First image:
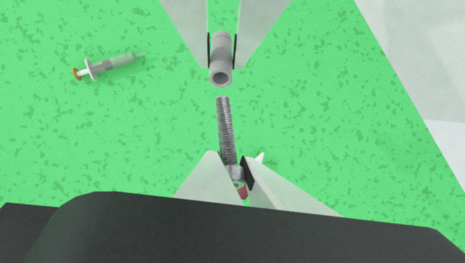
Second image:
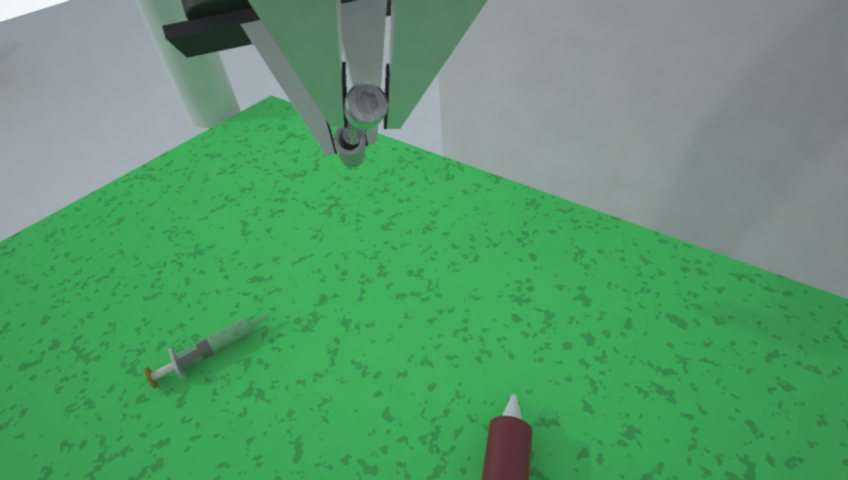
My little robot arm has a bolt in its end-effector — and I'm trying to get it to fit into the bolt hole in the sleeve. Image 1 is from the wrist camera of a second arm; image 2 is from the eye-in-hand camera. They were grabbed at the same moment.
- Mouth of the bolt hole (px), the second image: [349, 139]
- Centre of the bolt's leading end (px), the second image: [352, 134]

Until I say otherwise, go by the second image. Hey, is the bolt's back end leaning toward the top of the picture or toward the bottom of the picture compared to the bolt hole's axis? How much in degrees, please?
1° down
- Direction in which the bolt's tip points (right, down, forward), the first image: [-0.10, -0.85, 0.52]
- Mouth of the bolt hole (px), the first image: [220, 79]

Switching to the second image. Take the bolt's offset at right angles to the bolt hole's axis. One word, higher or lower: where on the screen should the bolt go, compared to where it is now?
higher

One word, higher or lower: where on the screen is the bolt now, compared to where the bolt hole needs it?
lower
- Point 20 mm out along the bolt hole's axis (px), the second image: [347, 127]
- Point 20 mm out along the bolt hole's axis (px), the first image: [219, 106]
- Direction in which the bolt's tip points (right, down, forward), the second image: [-0.23, -0.04, 0.97]
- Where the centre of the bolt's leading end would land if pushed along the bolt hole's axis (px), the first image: [223, 81]

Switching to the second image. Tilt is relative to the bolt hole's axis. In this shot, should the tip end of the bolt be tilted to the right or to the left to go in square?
It should be tilted to the right.

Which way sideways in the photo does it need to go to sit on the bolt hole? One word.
left

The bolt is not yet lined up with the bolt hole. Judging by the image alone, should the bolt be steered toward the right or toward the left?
Toward the left
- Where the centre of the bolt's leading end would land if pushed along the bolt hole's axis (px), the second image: [353, 141]
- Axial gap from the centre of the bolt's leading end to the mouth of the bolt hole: 14 mm
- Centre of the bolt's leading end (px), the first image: [222, 99]
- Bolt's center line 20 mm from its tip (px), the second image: [357, 123]
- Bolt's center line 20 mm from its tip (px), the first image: [225, 131]
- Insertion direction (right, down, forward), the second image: [-0.12, -0.01, 0.99]

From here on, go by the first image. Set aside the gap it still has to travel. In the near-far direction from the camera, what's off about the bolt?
It's too far from the camera.
